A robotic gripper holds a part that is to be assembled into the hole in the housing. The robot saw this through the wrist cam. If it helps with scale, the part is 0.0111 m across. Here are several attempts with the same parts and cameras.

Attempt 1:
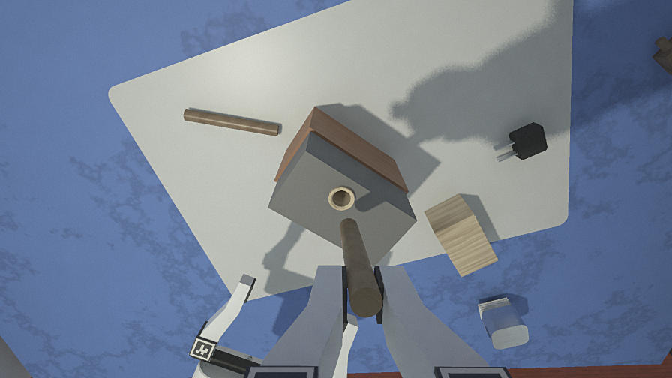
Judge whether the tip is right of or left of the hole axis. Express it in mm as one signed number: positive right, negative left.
3.4
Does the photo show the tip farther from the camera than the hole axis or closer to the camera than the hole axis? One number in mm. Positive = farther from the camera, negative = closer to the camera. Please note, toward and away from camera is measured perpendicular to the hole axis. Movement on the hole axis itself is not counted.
6.2
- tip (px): (348, 227)
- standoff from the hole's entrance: 23.6 mm

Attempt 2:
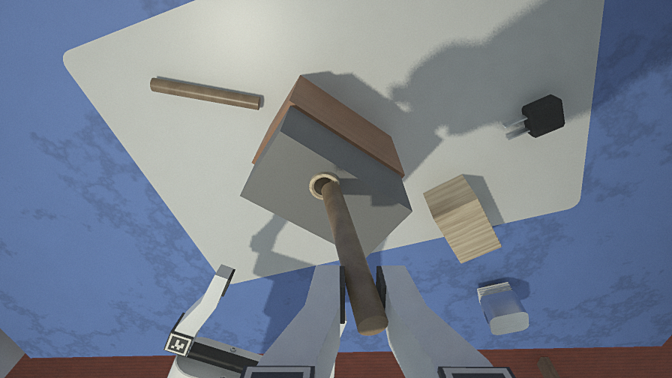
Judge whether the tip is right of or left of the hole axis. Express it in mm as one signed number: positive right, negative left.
3.8
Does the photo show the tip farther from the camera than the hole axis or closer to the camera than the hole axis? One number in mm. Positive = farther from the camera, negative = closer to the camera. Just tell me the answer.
0.8
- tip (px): (330, 190)
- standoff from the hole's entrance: 1.2 mm

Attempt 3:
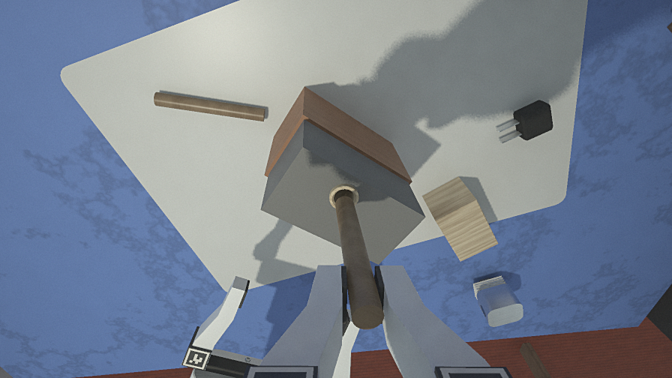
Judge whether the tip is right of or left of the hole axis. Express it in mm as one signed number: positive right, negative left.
-0.4
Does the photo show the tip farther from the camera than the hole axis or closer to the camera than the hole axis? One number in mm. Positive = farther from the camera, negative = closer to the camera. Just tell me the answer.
2.0
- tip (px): (344, 204)
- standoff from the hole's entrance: 3.0 mm
